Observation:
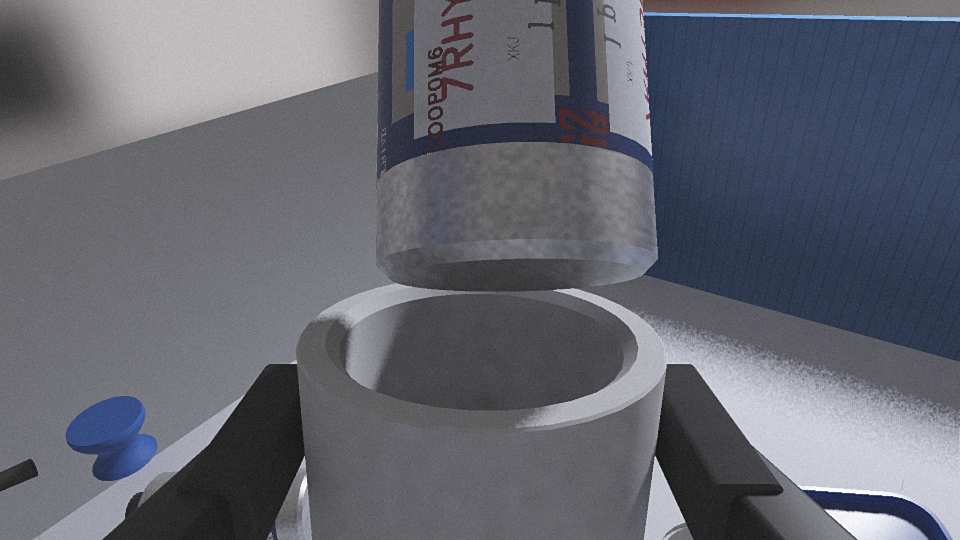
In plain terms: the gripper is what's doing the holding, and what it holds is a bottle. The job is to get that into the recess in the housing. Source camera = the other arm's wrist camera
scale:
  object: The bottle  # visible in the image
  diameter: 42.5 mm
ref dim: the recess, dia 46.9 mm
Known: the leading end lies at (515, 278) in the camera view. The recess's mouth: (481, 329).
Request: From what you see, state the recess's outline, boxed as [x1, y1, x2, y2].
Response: [338, 284, 624, 402]

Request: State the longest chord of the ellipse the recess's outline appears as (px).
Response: 286 px

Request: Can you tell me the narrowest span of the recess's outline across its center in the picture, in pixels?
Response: 117 px

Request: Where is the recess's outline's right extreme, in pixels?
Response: (622, 334)

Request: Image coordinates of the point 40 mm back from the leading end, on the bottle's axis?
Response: (509, 38)

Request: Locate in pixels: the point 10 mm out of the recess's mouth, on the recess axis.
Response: (483, 272)

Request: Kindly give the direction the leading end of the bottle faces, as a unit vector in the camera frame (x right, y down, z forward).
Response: [0.01, 0.99, -0.14]

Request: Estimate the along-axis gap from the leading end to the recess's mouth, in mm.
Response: 11 mm

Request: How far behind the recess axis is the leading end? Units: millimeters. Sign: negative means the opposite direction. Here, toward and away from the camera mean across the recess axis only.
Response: -4

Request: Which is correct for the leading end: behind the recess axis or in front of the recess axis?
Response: in front

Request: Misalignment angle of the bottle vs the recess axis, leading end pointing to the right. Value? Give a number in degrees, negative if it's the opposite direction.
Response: 3

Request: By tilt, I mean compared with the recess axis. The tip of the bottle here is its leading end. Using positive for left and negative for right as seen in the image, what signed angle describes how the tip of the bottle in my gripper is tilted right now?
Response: -3°

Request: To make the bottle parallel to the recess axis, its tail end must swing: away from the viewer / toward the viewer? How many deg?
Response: toward, 25°
